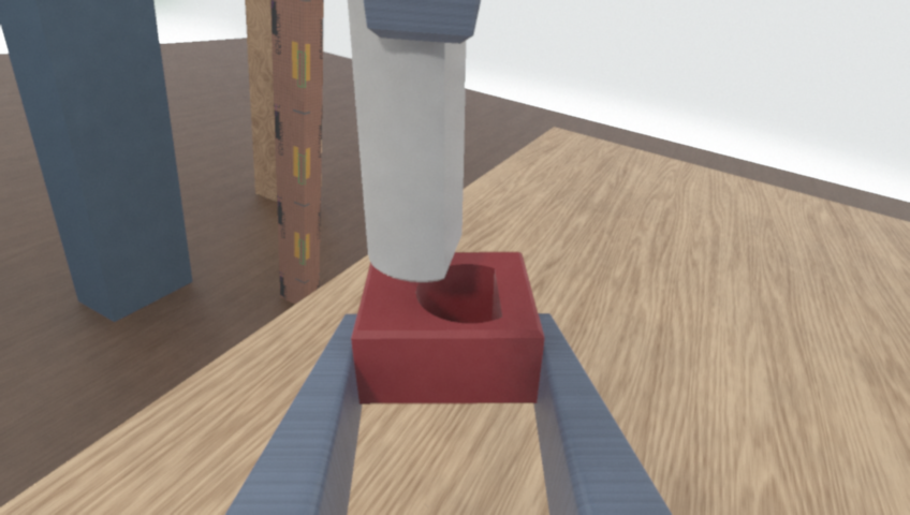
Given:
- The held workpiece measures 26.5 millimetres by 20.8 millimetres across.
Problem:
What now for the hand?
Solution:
Twist the held workpiece 12 degrees counterclockwise, as seen from its back end. Shift the held workpiece 11 mm right. Then slide it straight in.
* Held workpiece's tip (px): x=423, y=255
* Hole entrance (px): x=468, y=291
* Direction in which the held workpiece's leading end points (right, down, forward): [-0.01, 0.87, 0.49]
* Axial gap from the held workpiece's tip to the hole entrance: 11 mm
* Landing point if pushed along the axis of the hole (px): x=424, y=291
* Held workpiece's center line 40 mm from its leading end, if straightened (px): x=418, y=86
